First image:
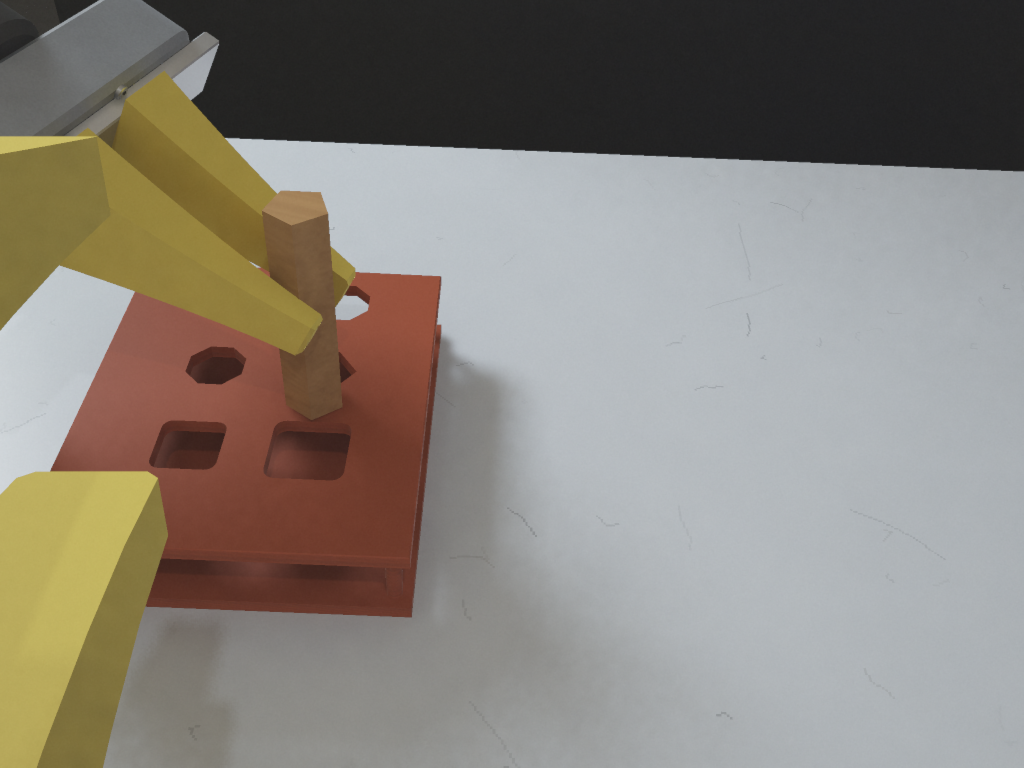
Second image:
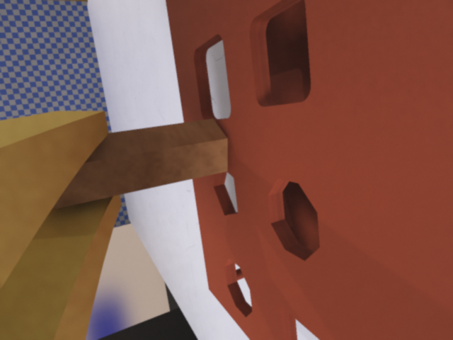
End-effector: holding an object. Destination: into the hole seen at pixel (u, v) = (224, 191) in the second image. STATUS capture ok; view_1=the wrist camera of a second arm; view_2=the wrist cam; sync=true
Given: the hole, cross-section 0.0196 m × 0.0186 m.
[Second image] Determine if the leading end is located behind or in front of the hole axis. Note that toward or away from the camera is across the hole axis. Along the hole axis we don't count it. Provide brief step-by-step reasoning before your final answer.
The second image: leading end at (217, 147), hole at (224, 191)
The first image: leading end at (315, 399), hole at (326, 370)
Let g be the gap along the axis, d the offset away from the second image's camera, and s the offset downward in the second image
s ≈ -15.4 mm
In the second image it looks -1.0 mm out along the axis: 0.92 g + 0.39 d + 0.03 s = -1.0
In the first image it looks -4.4 mm across the axis (right is positive): 1.0 d + 0.02 s = -4.4
Solving: g = 1.1 mm, d = -4.1 mm
So: in front

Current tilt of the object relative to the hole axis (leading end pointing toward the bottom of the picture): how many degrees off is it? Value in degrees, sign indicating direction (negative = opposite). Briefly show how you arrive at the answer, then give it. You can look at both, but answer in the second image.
Leading end at (217, 147)
30 mm back along its center line: (125, 163)
If it were straight, that would be at (125, 163)
The difference has a component of 0.2 px toward the bottom of the picture
At about 3.38 px/mm, that's 0.2 / 3.38 = 0.1 mm
Its tail end leans asin(0.1 / 30) = 0° that way
So: 0

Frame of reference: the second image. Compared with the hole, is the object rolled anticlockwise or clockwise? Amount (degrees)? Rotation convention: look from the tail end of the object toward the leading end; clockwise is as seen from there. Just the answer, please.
17 deg clockwise

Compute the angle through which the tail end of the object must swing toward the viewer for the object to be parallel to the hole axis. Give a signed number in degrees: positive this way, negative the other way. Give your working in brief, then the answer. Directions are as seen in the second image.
Leading end at (217, 147)
30 mm back along its center line: (125, 163)
If it were straight, that would be at (125, 163)
The difference has a component of 0.2 px away from the viewer
At about 0.46 px/mm, that's 0.2 / 0.46 = 0.4 mm
Its tail end leans asin(0.4 / 30) = 1° that way, so its leading end points toward the viewer
So: 1
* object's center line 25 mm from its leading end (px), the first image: (309, 341)
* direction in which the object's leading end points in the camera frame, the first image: [-0.06, 0.74, 0.67]
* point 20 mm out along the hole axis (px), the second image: (169, 204)
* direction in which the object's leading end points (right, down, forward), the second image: [0.90, -0.19, 0.40]
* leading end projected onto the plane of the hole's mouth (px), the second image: (220, 146)
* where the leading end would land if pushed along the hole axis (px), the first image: (315, 402)
